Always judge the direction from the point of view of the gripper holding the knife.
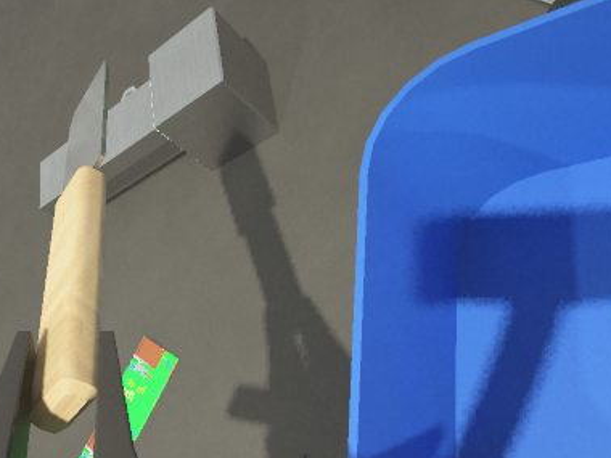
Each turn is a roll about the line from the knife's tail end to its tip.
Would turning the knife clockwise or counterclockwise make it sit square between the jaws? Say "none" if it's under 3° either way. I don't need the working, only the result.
Counterclockwise
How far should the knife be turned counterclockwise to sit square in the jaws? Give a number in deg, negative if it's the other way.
31
